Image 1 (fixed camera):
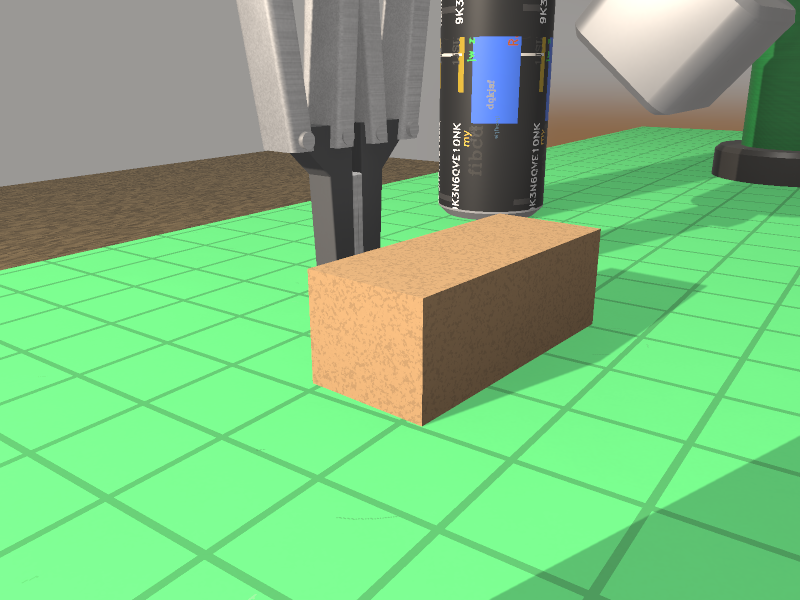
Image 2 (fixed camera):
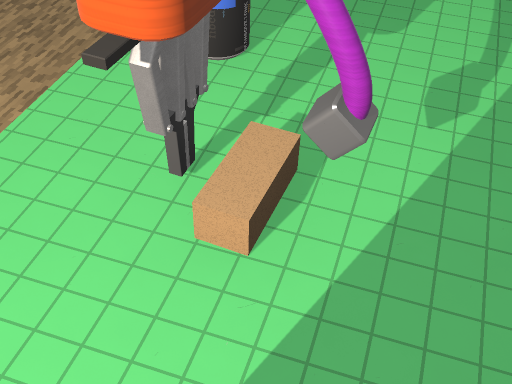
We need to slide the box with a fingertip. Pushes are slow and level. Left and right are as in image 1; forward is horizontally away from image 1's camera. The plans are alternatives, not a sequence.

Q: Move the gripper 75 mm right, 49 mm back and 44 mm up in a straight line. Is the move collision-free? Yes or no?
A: No

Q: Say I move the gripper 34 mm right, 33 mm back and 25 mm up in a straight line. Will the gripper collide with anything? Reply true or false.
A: true

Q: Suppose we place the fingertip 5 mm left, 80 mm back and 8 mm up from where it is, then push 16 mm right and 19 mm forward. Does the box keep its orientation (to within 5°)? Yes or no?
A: Yes
